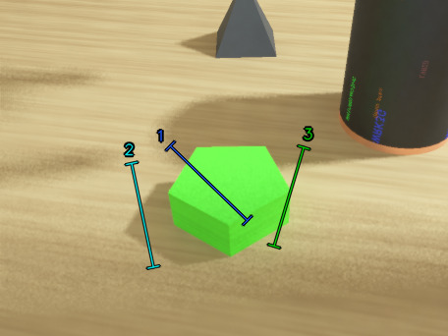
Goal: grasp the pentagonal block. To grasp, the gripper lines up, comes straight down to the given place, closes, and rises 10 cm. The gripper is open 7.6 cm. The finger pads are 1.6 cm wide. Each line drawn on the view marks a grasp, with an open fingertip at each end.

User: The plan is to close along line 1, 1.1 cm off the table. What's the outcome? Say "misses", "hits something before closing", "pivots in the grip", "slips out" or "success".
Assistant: hits something before closing
